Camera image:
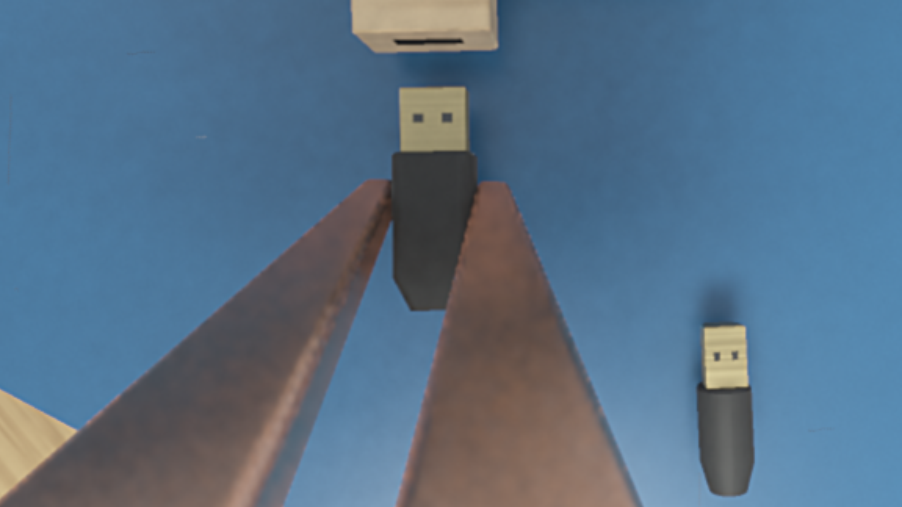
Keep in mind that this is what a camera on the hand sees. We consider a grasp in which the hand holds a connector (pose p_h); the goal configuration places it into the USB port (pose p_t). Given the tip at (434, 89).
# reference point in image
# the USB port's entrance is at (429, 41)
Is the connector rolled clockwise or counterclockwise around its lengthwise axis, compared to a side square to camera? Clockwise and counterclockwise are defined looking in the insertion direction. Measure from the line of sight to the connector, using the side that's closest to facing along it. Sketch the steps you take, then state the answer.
Across its tip, its midline runs from (402, 89) to (467, 88)
Square to the camera, that would run from (401, 88) to (467, 90)
So it's rolled about 11° counterclockwise
Final answer: Counterclockwise
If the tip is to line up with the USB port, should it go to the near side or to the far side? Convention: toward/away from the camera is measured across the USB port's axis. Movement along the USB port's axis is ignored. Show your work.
Tip at (434, 89), USB port at (429, 41)
Gap along the axis ≈ 7.9 mm
Pushed straight in, it lands at (433, 46)
Its miss has a component of 4.6 px to the far side
Scale that way ≈ 1.25 px/mm
Offset = 4.6 / 1.25 = 3.7 mm
Final answer: Near side
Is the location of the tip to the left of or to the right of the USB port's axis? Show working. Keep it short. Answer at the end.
Tip at (434, 89), USB port at (429, 41)
Gap along the axis ≈ 7.9 mm
Pushed straight in, it lands at (433, 46)
Its miss has a component of 4.1 px right
Scale that way ≈ 5.59 px/mm
Offset = 4.1 / 5.59 = 0.7 mm
Final answer: Right
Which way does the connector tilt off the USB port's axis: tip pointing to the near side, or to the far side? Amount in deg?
Far side, 2°
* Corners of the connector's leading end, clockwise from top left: (399, 87), (465, 86), (469, 91), (405, 92)
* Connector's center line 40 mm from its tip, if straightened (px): (441, 305)
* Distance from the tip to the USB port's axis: 3.8 mm
